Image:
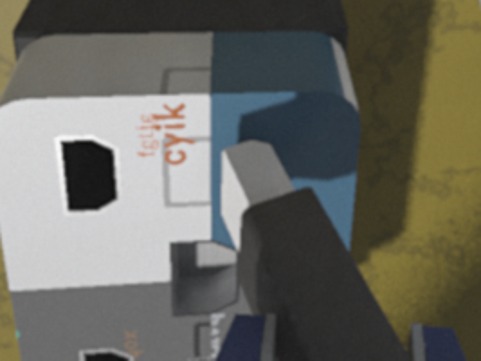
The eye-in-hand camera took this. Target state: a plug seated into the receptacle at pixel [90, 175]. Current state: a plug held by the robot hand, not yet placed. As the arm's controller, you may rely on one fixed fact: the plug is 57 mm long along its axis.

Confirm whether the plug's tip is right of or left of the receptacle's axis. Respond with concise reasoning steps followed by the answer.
Tip at (245, 173), receptacle at (90, 175)
Gap along the axis ≈ 3.9 mm
Pushed straight in, it lands at (244, 160)
Its miss has a component of 152.3 px right
Scale that way ≈ 4.73 px/mm
Offset = 152.3 / 4.73 = 32.2 mm
Final answer: right
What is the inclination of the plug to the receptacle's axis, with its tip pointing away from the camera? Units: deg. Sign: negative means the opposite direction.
-5
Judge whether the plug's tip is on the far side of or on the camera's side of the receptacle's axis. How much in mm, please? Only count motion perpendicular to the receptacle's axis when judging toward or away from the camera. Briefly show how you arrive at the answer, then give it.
Tip at (245, 173), receptacle at (90, 175)
Gap along the axis ≈ 3.9 mm
Pushed straight in, it lands at (244, 160)
Its miss has a component of 23.0 px towards the camera
Scale that way ≈ 3.68 px/mm
Offset = 23.0 / 3.68 = 6.2 mm
Final answer: camera's side, 6.2 mm
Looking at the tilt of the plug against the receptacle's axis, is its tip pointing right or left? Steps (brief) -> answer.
Tip at (245, 173)
30 mm back along its center line: (304, 295)
If it were straight, that would be at (248, 294)
The difference has a component of 59.3 px right
At about 5.56 px/mm, that's 59.3 / 5.56 = 10.7 mm
Its rear end leans asin(10.7 / 30) = 21° that way, so its tip points left
Final answer: left
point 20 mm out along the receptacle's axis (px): (70, 251)
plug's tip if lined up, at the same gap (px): (86, 189)
